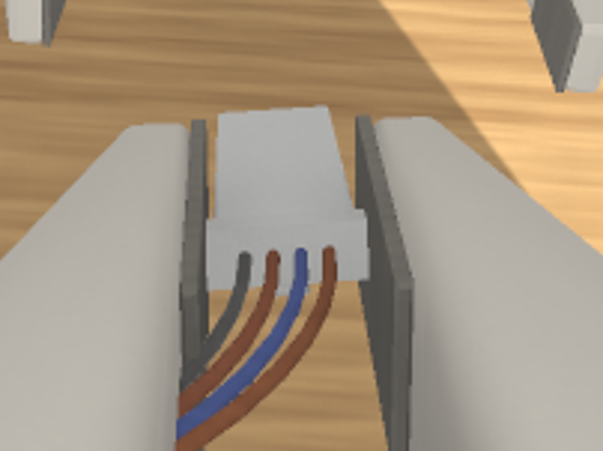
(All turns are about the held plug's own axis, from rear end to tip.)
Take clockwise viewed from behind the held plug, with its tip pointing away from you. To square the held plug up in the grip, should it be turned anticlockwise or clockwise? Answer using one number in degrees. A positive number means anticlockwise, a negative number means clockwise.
-2
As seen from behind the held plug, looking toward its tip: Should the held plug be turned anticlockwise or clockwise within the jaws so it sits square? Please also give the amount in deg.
Clockwise, 2°
